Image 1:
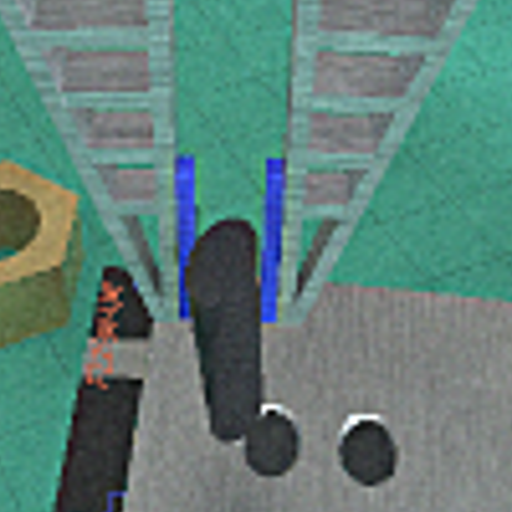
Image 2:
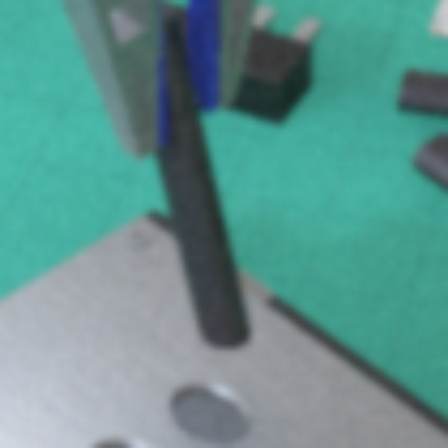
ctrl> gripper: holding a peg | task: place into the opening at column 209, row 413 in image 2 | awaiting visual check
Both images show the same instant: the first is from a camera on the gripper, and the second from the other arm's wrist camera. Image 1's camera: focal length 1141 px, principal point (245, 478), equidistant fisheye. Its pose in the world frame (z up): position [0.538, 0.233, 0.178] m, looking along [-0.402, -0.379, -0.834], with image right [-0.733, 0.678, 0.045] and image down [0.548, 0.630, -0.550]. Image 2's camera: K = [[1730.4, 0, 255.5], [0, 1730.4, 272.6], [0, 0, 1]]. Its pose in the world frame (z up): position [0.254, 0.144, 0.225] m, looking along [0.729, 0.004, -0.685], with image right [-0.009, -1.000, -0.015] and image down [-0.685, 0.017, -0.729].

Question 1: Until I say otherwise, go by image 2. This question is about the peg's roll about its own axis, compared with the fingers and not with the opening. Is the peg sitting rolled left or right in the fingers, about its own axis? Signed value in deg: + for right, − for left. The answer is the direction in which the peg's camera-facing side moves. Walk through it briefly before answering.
Across its tip, its midline runs from (202, 341) to (248, 323)
Square in the fingers, that would run from (208, 344) to (242, 320)
So it's rolled about 23° left
=> -23
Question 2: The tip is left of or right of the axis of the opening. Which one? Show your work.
Tip at (225, 332), opening at (209, 413)
Gap along the axis ≈ 12.5 mm
Pushed straight in, it lands at (227, 384)
Its miss has a component of 19.0 px right
Scale that way ≈ 5.94 px/mm
Offset = 19.0 / 5.94 = 3.2 mm
=> Right
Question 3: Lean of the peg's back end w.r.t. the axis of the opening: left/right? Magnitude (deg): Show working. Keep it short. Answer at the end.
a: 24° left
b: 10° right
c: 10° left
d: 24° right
Tip at (225, 332)
30 mm back along its center line: (185, 169)
If it were straight, that would be at (220, 194)
The difference has a component of 33.3 px left
At about 6.46 px/mm, that's 33.3 / 6.46 = 5.2 mm
Its back end leans asin(5.2 / 30) = 10° that way, so its tip points right
=> c
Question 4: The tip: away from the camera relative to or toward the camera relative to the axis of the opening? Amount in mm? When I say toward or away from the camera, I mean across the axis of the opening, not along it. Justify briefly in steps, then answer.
Image 2: tip at (225, 332), opening at (209, 413)
Image 1: tip at (236, 408), opening at (271, 440)
Let g be the gap along the axis, d the offset away from image 2's camera, and s the offset to the right in image 2
s ≈ 3.2 mm
In image 2 it looks 13.1 mm out along the axis: 0.67 g + 0.74 d - 0.01 s = 13.1
In image 1 it looks 4.8 mm out along the axis: 0.58 g - 0.63 d + 0.51 s = 4.8
Solving: g = 12.5 mm, d = 6.5 mm
=> Away, 6.5 mm
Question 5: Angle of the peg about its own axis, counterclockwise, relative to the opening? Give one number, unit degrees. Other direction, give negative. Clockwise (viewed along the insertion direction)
-19
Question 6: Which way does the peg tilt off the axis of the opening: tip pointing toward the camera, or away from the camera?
Toward
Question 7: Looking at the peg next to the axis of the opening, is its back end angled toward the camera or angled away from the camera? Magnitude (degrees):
Away, 16°
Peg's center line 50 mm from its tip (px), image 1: (223, 283)
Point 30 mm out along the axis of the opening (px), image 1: (283, 332)
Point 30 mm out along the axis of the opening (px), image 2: (203, 283)
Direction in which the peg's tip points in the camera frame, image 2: [0.20, 0.87, 0.46]
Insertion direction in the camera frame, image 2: [0.02, 0.73, 0.68]
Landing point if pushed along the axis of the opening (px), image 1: (233, 449)
